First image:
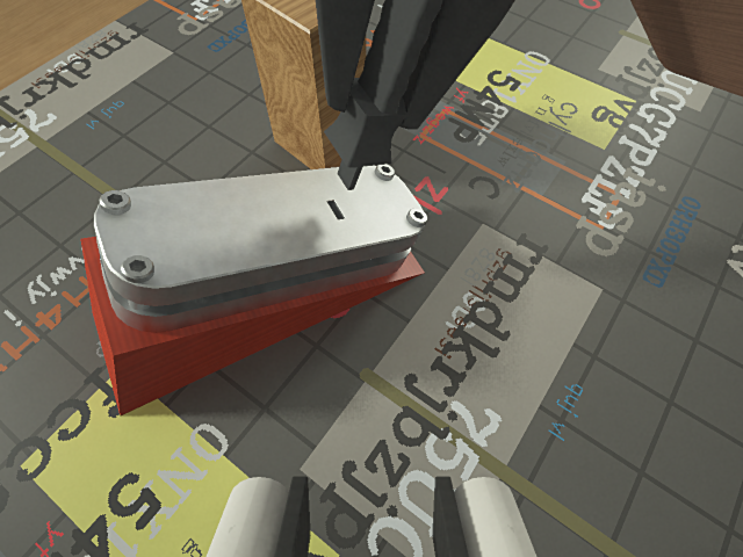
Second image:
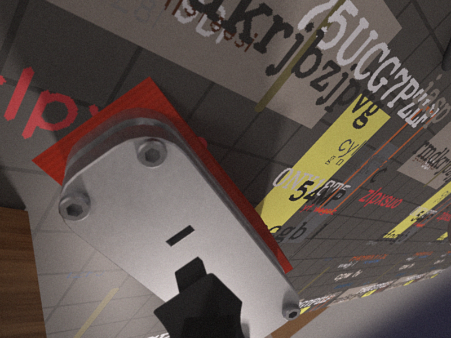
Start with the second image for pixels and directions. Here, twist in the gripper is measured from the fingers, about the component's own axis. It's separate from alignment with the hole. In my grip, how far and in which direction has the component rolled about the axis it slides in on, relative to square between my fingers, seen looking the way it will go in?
26° counterclockwise
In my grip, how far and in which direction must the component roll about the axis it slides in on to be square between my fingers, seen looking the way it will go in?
26° clockwise
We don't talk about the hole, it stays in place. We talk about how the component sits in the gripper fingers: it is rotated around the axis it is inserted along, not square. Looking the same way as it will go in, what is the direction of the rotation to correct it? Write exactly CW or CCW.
CW
